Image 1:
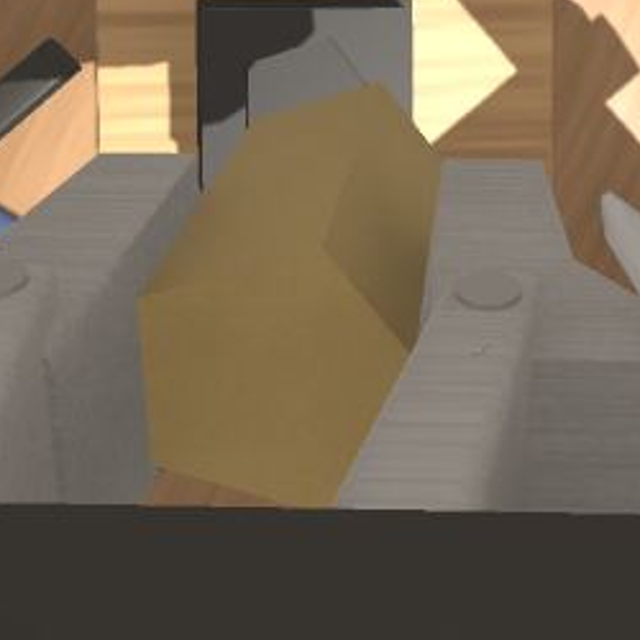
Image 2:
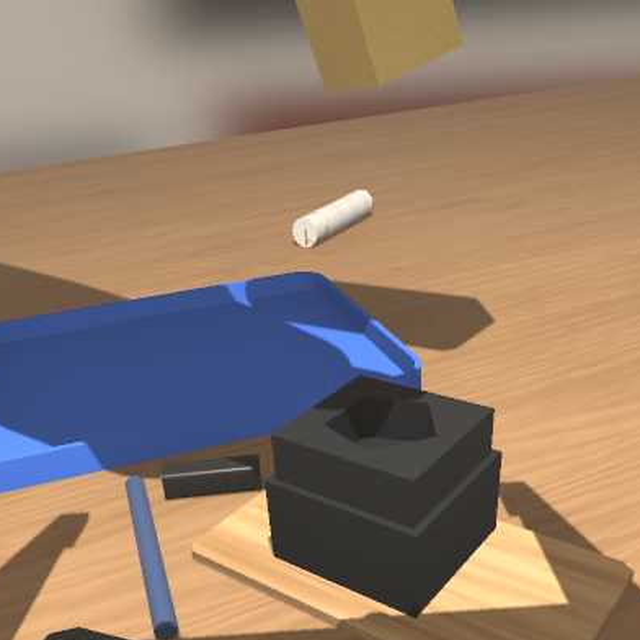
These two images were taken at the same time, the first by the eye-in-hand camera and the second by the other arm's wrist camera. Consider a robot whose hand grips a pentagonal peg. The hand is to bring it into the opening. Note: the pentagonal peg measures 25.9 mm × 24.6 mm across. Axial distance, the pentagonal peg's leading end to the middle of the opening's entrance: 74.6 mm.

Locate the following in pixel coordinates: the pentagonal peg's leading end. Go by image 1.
[348, 181]
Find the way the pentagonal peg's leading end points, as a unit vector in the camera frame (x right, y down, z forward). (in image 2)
[0.36, 0.74, 0.57]
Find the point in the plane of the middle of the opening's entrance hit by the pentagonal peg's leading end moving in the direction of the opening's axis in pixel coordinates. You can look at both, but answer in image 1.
[330, 107]
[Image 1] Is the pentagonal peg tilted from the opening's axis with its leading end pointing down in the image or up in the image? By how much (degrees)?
up, 13.6°
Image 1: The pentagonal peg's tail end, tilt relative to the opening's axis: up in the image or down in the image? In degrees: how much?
down, 13.6°
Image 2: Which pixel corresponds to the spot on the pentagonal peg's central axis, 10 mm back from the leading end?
[379, 2]
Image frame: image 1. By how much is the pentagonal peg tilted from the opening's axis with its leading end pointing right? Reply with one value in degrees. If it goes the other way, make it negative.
+11.2
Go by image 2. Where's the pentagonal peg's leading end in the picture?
[396, 63]
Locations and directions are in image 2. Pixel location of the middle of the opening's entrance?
[383, 421]
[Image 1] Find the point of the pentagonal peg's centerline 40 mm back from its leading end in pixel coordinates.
[276, 383]
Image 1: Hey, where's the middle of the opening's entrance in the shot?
[307, 107]
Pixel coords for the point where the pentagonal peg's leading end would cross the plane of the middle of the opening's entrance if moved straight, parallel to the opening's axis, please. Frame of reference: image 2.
[398, 425]
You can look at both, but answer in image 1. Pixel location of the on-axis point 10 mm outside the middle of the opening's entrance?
[308, 114]
